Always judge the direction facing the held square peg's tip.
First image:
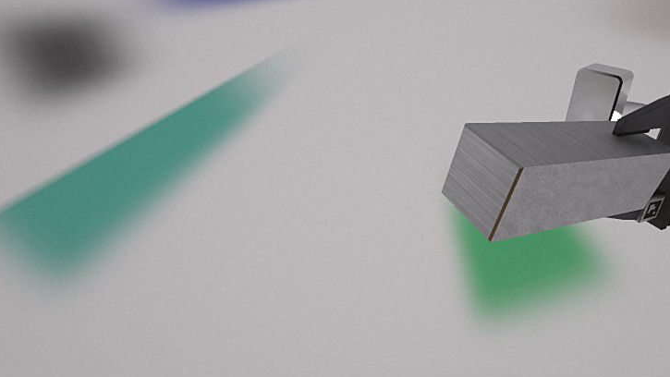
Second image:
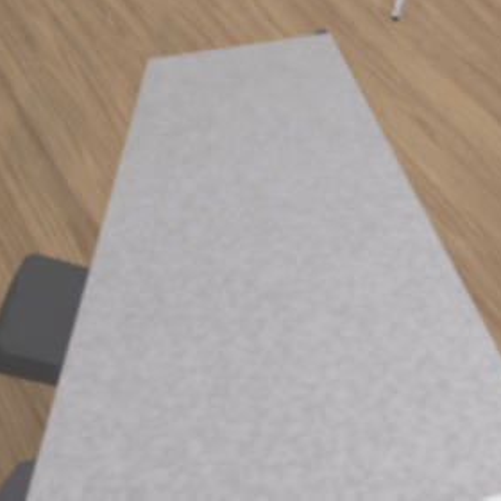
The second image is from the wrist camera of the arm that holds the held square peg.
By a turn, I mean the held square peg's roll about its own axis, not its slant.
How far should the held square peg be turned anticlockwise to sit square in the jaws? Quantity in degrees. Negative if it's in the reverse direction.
6.5
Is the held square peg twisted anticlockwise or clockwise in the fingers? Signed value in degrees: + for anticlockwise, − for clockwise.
-6.5
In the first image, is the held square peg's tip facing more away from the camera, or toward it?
Toward
